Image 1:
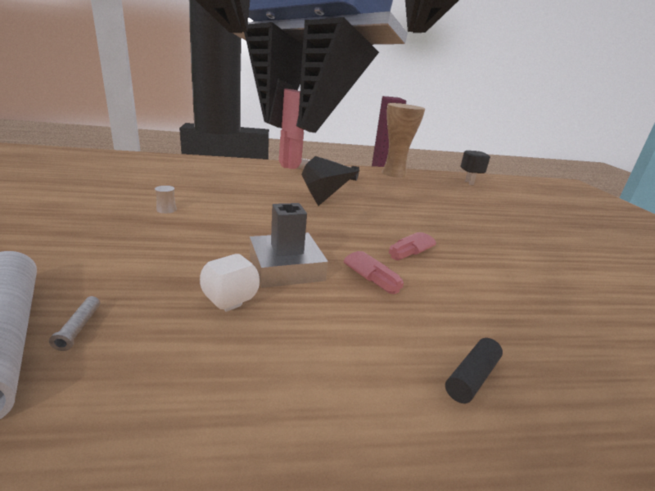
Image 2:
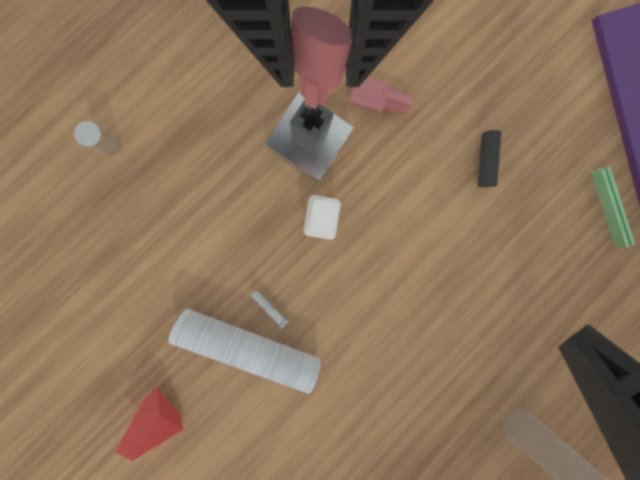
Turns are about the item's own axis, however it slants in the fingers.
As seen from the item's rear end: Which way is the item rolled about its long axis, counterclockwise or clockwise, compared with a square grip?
Clockwise
